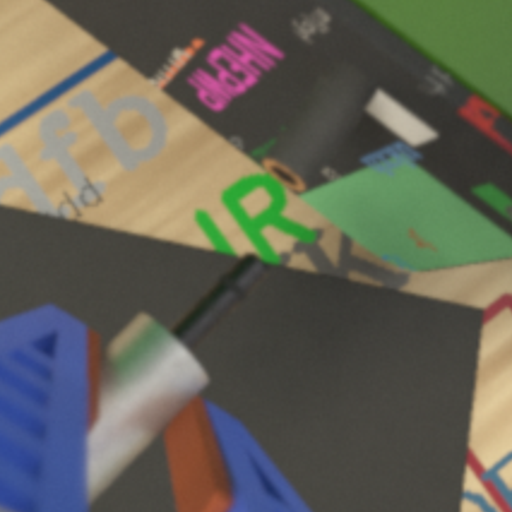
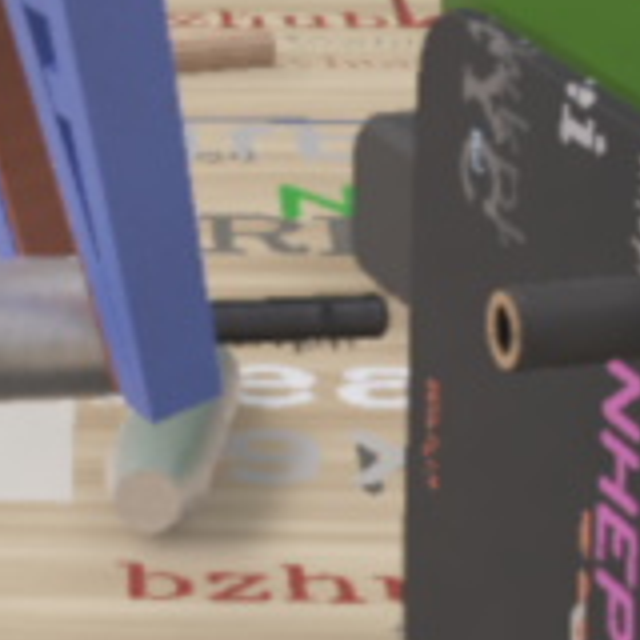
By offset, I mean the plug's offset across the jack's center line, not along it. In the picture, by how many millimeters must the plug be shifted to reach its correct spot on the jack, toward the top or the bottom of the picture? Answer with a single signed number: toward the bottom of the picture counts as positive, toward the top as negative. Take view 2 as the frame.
+1.8 mm
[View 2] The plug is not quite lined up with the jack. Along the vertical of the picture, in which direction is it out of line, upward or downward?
Upward
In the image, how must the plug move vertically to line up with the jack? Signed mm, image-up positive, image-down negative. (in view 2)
-1.8 mm
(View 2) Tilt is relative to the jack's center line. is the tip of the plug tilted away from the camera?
no
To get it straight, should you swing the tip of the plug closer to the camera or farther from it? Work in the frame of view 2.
farther
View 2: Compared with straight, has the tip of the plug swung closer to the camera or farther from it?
closer
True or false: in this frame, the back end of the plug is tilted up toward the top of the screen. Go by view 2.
True
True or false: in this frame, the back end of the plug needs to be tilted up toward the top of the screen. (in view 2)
False
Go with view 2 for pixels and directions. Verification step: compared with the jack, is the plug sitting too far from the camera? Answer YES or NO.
NO
